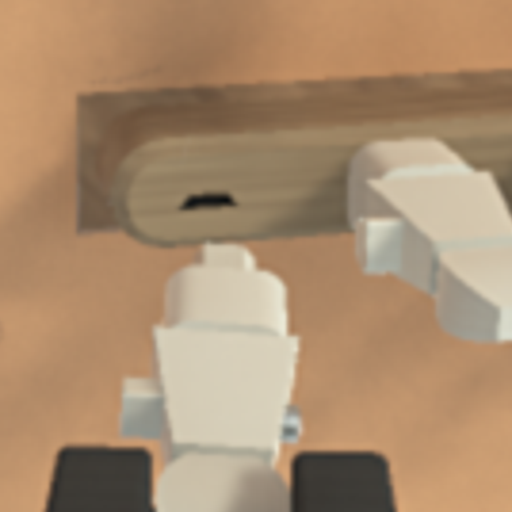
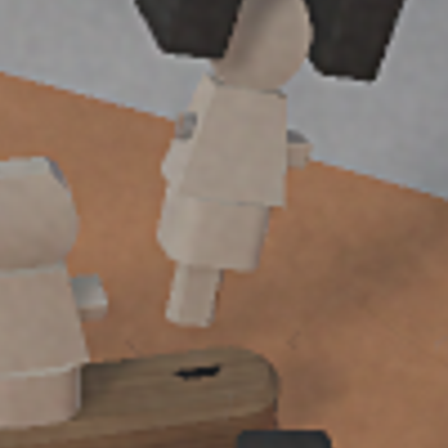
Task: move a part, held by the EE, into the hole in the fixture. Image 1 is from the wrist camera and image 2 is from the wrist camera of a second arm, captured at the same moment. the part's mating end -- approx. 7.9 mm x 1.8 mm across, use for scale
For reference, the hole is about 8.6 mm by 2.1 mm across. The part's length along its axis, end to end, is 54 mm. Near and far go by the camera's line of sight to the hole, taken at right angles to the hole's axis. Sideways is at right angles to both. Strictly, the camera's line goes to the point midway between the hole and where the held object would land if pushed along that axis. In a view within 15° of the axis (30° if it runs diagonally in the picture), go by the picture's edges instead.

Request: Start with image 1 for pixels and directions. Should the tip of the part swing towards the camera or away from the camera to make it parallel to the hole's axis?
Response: away

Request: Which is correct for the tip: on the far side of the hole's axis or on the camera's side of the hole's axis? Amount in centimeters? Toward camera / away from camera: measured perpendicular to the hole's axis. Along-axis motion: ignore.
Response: far side, 0.41 cm

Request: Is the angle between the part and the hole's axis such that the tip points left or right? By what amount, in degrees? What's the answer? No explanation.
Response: right, 18°

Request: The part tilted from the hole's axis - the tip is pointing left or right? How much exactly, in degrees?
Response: right, 18°

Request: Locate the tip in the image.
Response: [224, 249]

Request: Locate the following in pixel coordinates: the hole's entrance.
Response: [208, 200]

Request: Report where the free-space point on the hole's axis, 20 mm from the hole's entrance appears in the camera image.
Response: [244, 261]

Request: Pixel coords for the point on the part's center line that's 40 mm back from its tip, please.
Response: [221, 478]

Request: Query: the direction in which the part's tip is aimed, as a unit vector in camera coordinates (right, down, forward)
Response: [0.02, -0.61, 0.79]

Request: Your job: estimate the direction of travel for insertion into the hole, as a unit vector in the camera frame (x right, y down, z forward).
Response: [-0.21, -0.40, 0.89]

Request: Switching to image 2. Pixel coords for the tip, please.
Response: [190, 322]

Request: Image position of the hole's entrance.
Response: [198, 372]

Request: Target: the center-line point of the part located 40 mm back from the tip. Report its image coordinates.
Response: [247, 74]

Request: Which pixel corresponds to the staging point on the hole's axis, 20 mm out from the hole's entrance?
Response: [207, 272]

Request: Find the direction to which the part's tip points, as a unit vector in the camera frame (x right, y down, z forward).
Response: [-0.17, 0.92, 0.35]

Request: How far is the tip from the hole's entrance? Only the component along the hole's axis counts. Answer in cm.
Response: 0.68 cm

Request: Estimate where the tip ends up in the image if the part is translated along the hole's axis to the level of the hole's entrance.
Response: [188, 355]

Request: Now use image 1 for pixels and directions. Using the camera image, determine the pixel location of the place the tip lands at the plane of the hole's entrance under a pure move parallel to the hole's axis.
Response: [212, 230]
